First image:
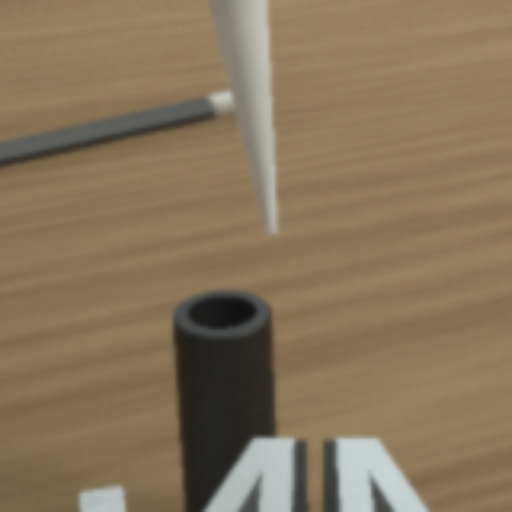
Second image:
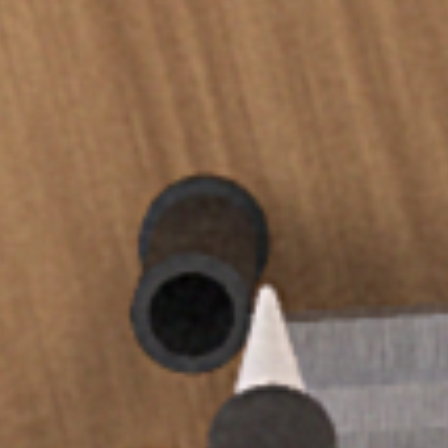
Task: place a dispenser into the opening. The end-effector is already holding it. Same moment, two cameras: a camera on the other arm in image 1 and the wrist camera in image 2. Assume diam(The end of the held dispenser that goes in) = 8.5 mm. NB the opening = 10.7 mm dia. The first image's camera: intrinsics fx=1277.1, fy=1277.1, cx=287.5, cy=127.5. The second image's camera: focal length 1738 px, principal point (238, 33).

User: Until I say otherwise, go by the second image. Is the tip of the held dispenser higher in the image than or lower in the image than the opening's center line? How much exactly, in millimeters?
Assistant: Higher, 6.8 mm

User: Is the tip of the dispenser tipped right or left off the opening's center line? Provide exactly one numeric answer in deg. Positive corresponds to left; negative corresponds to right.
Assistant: 1

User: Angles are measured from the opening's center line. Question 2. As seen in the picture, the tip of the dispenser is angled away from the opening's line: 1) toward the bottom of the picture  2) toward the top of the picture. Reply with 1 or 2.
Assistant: 2

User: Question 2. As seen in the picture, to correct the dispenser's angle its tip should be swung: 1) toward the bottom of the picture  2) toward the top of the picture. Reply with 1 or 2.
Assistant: 1

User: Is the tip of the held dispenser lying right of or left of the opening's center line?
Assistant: Right

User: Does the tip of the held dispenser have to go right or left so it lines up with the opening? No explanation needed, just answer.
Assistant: Left

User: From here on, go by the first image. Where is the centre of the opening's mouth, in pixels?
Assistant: (222, 311)

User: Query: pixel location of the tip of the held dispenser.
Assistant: (271, 231)

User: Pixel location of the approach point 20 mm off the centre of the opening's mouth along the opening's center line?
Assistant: (216, 189)

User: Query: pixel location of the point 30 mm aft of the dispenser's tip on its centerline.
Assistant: (241, 28)

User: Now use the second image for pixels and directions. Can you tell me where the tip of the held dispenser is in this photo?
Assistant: (267, 294)

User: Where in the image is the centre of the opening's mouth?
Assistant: (191, 314)

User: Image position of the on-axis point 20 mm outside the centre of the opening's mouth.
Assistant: (183, 361)

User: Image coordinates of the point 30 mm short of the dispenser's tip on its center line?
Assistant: (270, 402)

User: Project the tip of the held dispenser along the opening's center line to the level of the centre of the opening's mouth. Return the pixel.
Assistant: (267, 260)

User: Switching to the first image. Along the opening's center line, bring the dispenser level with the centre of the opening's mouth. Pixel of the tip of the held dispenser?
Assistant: (275, 337)
